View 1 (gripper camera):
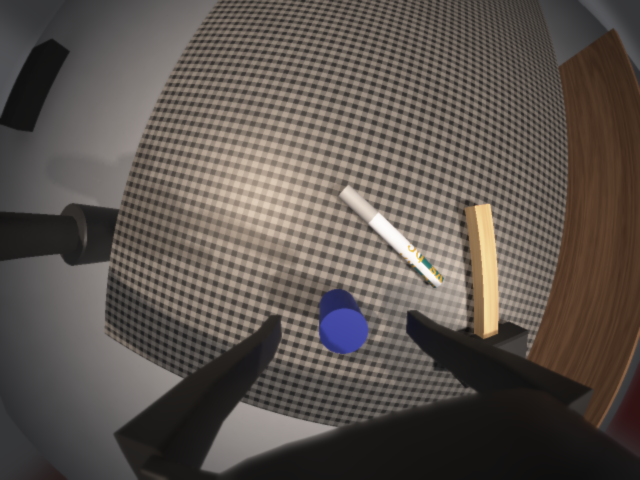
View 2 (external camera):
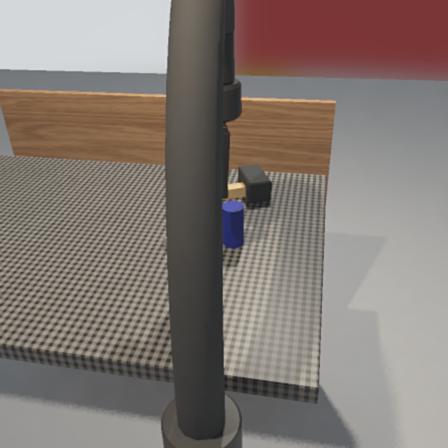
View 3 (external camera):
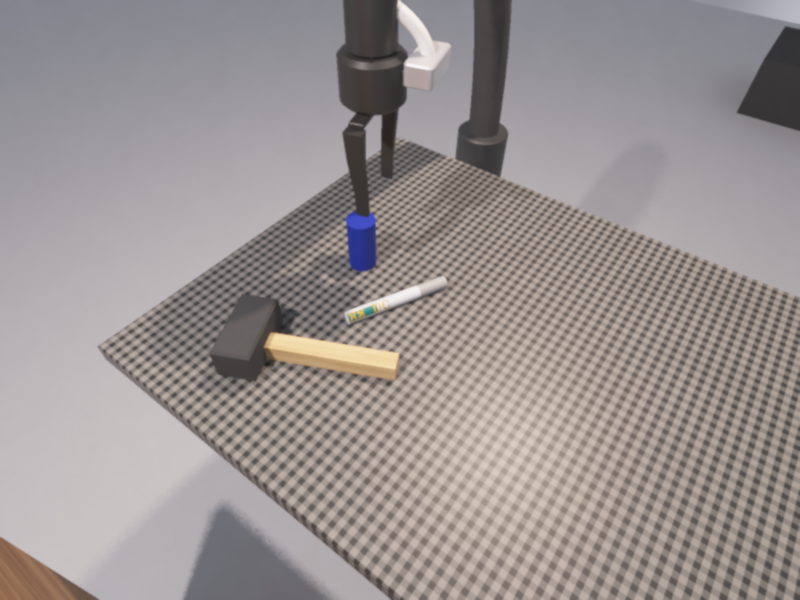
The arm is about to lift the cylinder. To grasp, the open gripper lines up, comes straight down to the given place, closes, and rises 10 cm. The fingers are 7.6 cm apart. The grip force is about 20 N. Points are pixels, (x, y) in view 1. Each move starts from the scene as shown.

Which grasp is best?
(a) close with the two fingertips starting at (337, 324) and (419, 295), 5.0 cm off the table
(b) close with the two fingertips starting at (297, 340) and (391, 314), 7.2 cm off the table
(b)

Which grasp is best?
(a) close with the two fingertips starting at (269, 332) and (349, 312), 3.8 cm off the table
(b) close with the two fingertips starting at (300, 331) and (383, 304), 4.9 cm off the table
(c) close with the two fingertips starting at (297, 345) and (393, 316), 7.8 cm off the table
(b)

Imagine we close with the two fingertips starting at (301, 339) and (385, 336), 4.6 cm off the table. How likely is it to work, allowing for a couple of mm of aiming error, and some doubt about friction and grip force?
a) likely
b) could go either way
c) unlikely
b
